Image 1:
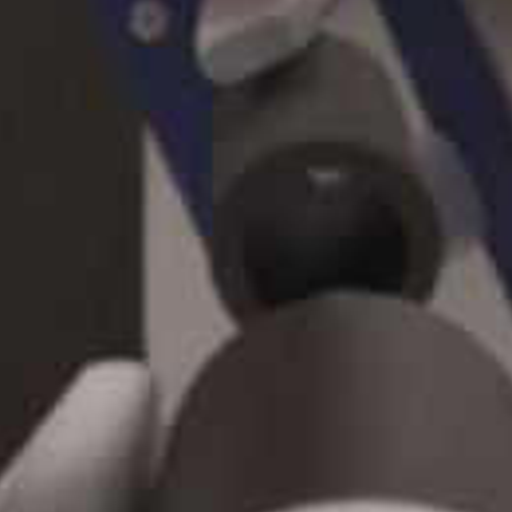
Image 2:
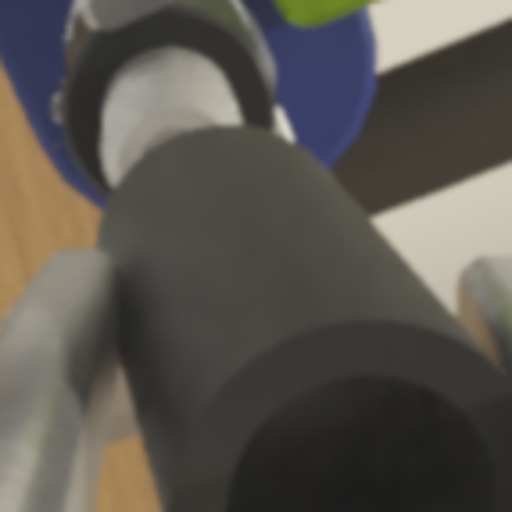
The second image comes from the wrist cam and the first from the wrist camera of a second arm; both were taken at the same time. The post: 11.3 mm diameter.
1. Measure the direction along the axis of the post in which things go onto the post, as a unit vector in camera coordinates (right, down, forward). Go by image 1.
[-0.02, 0.19, -0.98]
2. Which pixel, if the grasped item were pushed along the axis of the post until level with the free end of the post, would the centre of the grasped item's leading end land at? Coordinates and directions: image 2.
(206, 169)
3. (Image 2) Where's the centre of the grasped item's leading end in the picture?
(225, 250)
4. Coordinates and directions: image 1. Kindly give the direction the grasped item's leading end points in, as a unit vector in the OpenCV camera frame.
[0.01, 0.26, -0.97]
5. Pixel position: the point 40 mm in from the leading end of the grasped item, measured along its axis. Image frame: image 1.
(309, 132)
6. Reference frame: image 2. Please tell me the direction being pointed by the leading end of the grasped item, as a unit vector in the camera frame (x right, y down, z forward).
[-0.14, -0.18, 0.97]
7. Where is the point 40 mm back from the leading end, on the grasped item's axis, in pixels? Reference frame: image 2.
(343, 471)
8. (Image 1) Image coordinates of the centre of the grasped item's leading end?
(325, 252)
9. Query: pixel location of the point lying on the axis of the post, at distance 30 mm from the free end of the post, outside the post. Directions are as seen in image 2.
(193, 263)
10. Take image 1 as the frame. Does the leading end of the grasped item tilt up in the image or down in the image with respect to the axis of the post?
down
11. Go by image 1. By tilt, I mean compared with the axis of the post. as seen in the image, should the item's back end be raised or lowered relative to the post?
it should be lowered.
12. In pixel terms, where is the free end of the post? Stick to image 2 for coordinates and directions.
(177, 164)
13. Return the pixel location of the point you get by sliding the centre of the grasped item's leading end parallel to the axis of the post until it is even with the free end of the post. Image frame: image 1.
(326, 336)
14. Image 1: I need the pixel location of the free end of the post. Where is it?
(347, 367)
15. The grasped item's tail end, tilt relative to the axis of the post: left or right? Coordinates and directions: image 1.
left
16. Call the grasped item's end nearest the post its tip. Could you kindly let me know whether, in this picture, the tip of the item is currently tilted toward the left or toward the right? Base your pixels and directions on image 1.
The tip is tilted toward the right.
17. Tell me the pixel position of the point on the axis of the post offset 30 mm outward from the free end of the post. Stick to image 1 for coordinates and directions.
(342, 264)
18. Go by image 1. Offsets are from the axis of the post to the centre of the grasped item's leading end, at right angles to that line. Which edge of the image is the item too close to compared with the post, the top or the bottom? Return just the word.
top
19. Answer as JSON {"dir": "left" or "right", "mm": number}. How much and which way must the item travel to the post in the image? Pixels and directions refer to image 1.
{"dir": "right", "mm": 1.3}
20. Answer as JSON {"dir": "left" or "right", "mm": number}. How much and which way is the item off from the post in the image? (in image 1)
{"dir": "left", "mm": 1.3}
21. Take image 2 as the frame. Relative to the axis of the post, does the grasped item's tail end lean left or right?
right
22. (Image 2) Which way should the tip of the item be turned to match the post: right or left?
Right
